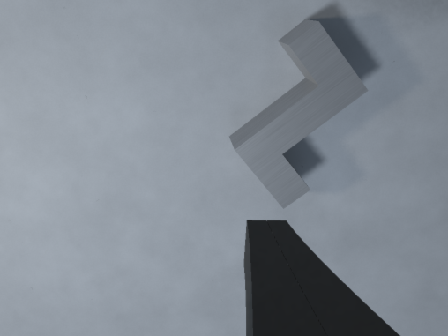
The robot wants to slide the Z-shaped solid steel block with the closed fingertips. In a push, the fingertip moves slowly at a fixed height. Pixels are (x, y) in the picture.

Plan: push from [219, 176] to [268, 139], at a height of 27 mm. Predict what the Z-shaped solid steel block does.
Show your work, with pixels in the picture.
In the picture, it goes mostly right.
The center of mass is at [294, 115]. Projected to the push's height, it's at [297, 118].
The push's line passes through the center of mass.
Pushing right, through the center of mass, slides it with almost no turn.
Answer: It slides along with almost no turn.
